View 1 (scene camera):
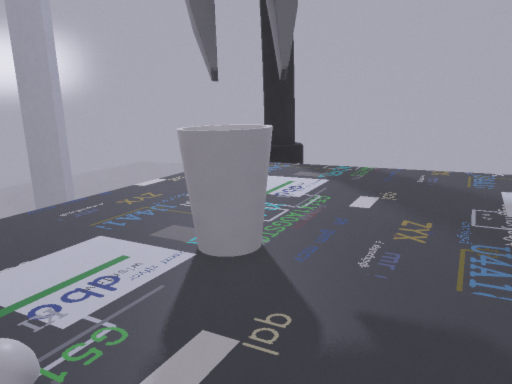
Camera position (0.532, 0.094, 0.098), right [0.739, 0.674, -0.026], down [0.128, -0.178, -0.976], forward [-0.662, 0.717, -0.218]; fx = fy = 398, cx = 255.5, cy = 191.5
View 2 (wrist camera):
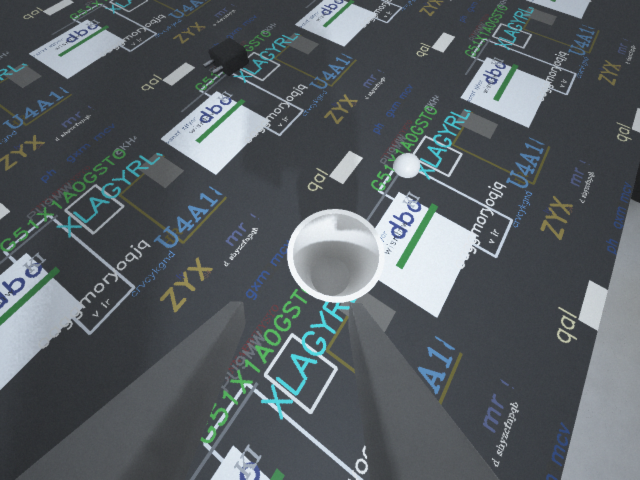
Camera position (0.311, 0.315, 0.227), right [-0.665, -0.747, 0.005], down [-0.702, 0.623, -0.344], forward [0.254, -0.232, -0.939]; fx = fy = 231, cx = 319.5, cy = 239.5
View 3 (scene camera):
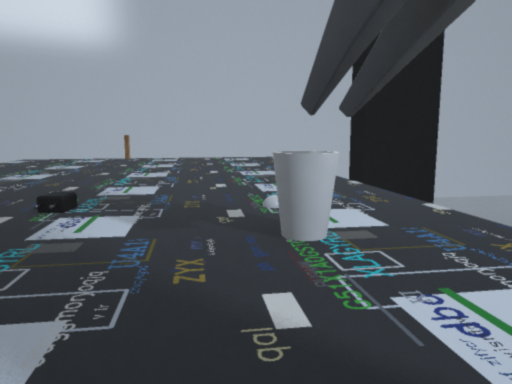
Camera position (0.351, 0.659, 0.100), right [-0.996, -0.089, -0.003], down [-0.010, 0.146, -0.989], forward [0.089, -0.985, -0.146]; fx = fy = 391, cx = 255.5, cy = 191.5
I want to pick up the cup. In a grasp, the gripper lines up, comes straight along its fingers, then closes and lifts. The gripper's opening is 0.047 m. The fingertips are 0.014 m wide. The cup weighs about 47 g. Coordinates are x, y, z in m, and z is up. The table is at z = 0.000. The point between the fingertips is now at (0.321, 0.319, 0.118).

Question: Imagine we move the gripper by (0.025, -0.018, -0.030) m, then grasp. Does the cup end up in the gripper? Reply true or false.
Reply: false

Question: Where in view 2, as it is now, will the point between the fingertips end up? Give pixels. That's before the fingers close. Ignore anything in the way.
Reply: (298, 263)

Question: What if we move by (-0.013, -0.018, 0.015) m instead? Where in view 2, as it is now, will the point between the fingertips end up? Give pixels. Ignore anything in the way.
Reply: (350, 305)

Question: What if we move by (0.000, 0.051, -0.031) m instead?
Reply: (227, 383)

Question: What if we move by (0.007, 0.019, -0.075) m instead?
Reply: (279, 328)

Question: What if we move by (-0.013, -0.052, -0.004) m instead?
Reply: (393, 261)
